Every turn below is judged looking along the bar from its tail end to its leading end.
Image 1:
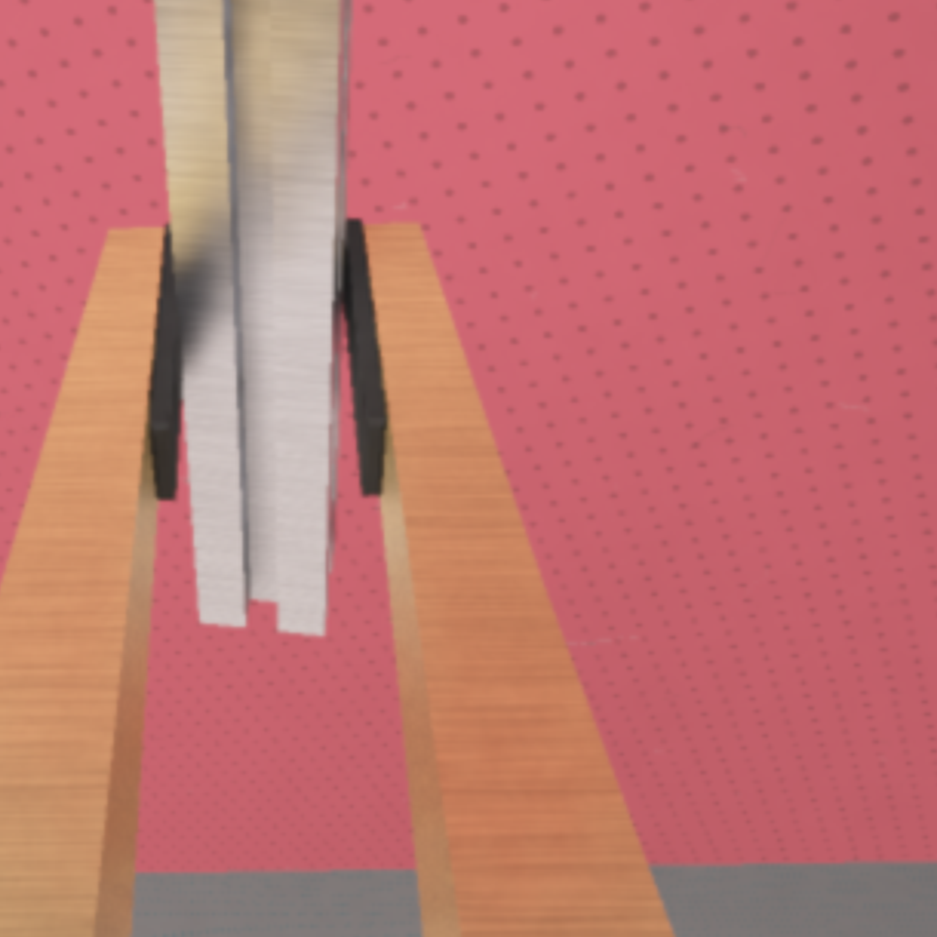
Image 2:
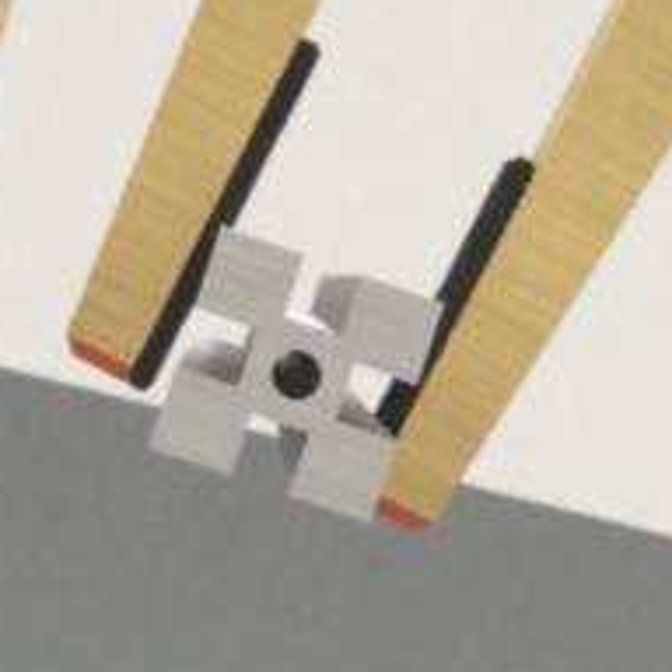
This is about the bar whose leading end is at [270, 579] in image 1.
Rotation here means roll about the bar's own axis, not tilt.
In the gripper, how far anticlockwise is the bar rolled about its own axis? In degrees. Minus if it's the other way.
-9

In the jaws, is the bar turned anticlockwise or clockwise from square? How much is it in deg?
clockwise, 9°
